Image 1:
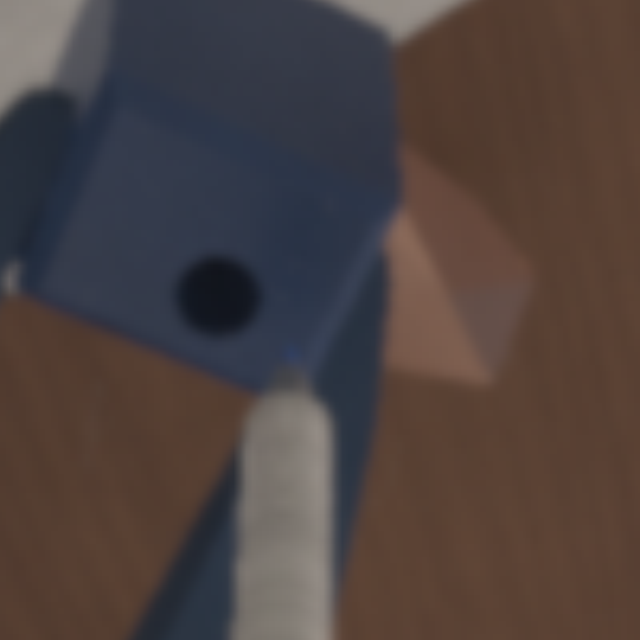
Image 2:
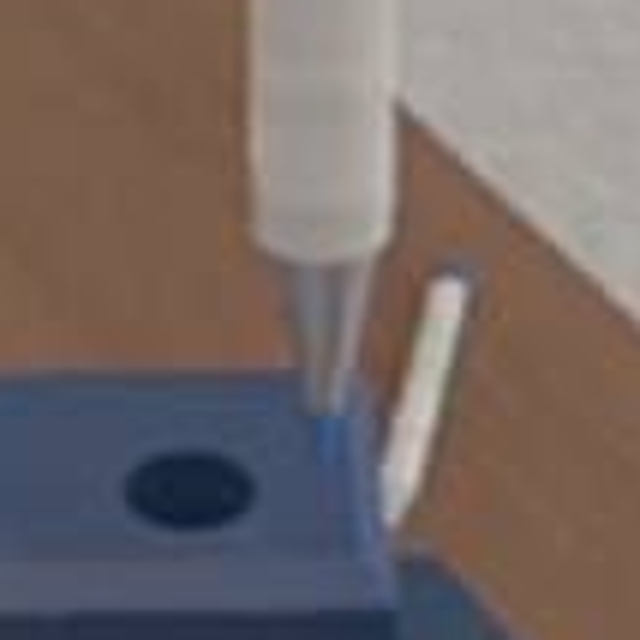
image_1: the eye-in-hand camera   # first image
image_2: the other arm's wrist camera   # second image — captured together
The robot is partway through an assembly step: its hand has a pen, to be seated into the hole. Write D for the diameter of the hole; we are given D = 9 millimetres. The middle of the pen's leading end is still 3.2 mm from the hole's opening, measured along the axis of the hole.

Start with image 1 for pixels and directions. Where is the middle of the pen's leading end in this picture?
[290, 352]

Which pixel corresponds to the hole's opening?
[217, 297]

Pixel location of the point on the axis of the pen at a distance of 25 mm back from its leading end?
[286, 471]

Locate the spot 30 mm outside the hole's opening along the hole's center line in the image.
[213, 453]

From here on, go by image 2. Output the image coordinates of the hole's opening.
[189, 489]

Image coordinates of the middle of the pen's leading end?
[320, 457]

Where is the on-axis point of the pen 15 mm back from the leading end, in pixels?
[321, 256]

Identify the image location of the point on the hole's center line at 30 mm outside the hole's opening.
[194, 83]

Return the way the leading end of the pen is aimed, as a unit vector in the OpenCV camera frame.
[0.05, 0.78, 0.62]

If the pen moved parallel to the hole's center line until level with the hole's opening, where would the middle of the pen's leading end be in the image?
[318, 495]

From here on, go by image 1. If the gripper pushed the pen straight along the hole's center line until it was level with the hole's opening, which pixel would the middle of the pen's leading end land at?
[290, 337]

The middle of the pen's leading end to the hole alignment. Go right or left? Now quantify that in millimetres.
7.5 mm left

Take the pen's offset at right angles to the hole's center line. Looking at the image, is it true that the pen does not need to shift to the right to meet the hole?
Yes

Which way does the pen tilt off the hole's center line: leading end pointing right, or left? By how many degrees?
1 degree right

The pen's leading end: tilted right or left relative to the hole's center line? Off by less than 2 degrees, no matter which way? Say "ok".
ok

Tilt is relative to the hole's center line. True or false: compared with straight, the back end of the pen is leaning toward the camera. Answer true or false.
true

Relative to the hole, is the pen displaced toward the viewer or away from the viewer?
Away from the viewer

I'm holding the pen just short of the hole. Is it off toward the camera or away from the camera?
It's off away from the camera.

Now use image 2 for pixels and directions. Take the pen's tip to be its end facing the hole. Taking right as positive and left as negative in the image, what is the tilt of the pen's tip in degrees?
2°

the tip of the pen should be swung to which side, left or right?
left

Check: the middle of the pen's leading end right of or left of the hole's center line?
right
